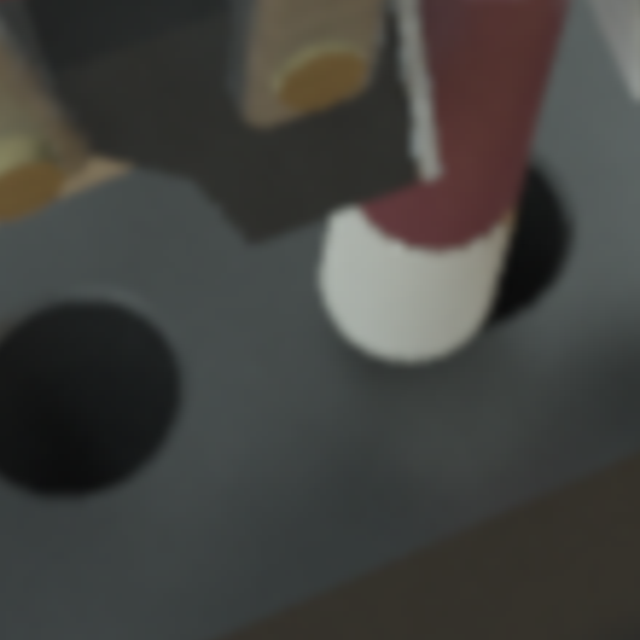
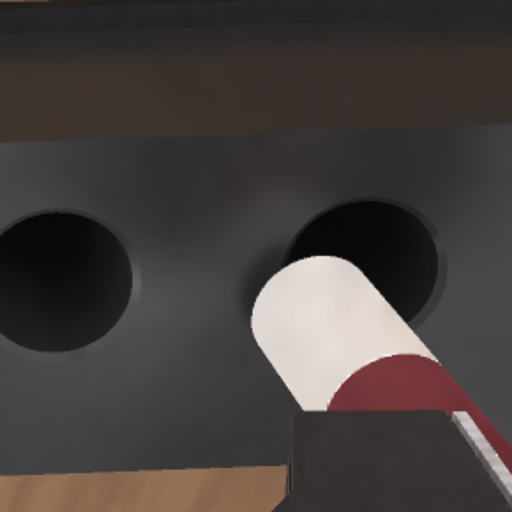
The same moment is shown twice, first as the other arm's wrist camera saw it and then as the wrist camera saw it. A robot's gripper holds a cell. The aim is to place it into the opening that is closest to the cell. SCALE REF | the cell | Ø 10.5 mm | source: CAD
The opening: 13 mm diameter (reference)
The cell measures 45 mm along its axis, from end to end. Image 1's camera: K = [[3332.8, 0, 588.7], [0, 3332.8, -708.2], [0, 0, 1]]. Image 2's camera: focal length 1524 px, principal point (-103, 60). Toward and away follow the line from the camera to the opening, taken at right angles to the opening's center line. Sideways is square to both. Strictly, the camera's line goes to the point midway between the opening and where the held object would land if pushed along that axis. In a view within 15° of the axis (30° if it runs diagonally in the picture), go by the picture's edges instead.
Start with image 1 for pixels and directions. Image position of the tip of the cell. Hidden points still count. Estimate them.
(406, 281)

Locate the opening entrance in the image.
(463, 229)

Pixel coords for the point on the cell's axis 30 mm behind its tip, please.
(463, 41)

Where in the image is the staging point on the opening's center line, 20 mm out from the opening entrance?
(442, 60)

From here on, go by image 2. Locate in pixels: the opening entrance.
(363, 275)

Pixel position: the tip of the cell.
(309, 307)

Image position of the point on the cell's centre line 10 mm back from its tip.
(362, 376)

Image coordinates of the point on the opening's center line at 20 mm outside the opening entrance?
(448, 394)

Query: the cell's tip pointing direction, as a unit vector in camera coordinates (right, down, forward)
[-0.17, -0.39, 0.91]

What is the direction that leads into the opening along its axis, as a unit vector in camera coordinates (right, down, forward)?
[-0.01, -0.29, 0.96]

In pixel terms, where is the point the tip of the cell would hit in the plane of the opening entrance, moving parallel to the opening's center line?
(305, 302)

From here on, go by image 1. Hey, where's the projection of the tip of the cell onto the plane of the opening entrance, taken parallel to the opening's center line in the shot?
(407, 289)

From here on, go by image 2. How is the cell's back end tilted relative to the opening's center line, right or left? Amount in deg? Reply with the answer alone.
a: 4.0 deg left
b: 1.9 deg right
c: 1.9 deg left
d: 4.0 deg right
d

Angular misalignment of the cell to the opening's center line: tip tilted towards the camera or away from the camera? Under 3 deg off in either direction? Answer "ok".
towards
